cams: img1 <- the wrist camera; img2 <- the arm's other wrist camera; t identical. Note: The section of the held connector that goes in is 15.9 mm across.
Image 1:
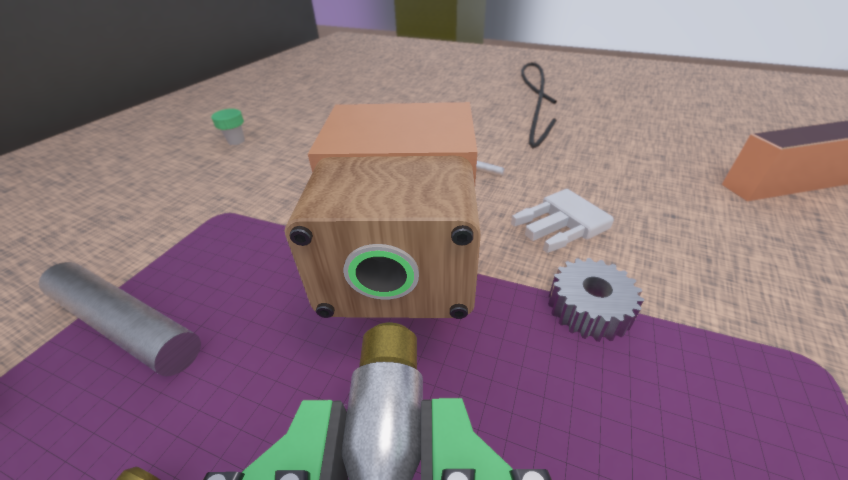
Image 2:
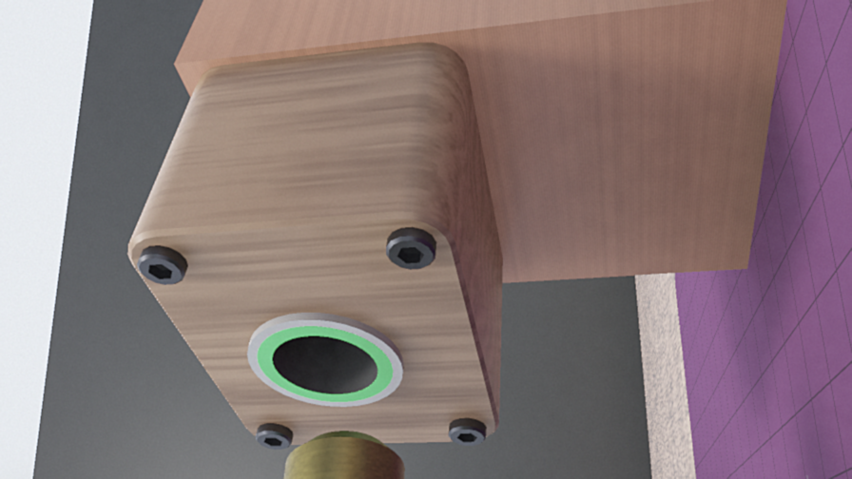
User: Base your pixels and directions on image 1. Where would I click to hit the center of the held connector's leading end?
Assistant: (390,332)
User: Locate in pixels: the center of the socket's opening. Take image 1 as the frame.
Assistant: (381,274)
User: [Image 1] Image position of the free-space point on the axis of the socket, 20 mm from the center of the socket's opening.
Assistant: (372,326)
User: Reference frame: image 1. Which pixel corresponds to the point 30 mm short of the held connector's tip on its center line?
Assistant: (382,443)
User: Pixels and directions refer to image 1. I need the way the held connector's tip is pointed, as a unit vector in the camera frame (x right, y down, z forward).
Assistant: [0.00, -0.72, 0.70]
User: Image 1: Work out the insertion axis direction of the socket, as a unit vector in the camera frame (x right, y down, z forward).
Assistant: [0.03, -0.65, 0.76]
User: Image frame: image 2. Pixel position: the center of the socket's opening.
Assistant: (325,366)
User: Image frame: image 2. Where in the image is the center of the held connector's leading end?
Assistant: (346,452)
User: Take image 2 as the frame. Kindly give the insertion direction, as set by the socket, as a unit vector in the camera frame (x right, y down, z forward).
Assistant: [0.08, -0.75, 0.66]
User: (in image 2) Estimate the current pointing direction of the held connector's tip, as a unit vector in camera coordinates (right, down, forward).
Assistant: [0.00, -0.72, 0.70]
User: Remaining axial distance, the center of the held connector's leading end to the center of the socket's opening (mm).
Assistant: 16.8 mm
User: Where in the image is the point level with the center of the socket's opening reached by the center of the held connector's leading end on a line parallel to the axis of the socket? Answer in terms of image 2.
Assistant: (362,349)
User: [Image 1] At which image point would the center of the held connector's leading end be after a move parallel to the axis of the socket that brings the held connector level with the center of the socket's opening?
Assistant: (395,289)
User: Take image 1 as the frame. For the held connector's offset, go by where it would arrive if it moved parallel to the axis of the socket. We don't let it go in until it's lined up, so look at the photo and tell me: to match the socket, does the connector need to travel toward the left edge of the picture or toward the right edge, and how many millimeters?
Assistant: Toward the left edge, 5.3 mm
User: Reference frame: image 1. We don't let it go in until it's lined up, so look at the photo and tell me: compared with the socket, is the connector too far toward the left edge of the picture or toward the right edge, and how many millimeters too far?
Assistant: Toward the right edge, 5.3 mm
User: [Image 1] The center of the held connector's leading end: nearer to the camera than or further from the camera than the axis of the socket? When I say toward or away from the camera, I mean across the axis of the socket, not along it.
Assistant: Further
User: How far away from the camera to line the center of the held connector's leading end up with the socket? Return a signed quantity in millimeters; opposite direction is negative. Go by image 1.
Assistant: -6.2
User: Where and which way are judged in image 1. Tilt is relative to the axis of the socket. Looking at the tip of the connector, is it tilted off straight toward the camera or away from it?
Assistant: Toward
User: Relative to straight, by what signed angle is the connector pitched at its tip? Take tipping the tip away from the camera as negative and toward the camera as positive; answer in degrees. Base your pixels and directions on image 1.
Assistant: +4.5°
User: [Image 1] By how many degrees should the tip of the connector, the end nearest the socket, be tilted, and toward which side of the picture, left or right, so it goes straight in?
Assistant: 2.7° to the right
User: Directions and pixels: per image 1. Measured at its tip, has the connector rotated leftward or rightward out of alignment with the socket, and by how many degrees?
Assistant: Leftward, 2.7°
